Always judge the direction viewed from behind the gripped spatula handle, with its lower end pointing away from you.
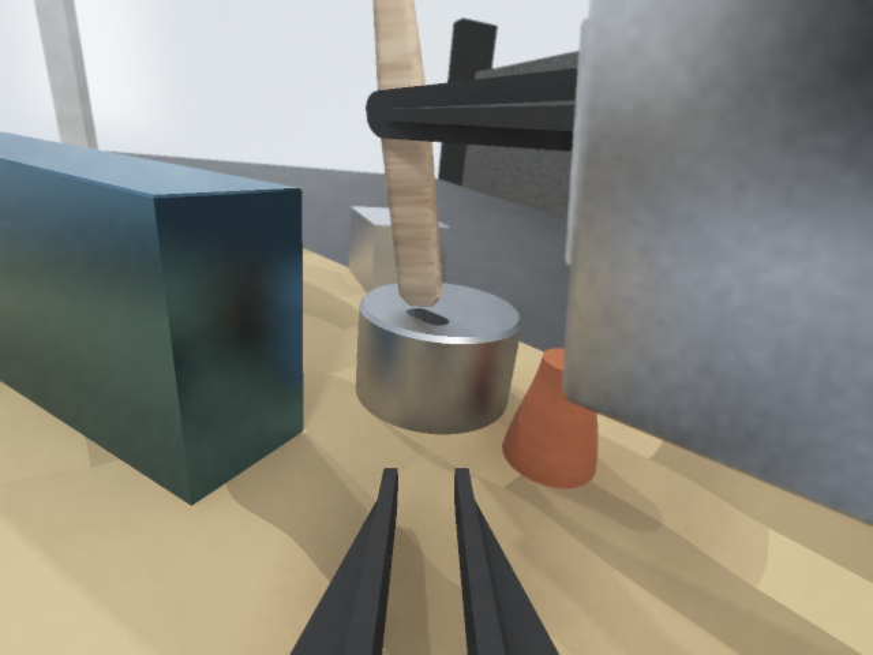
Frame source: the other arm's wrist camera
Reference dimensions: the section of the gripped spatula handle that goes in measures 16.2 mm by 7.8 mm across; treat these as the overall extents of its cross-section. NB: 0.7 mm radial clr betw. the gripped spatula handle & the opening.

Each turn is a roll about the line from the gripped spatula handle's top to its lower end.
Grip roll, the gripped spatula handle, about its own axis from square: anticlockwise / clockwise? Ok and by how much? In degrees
29.7 degrees anticlockwise
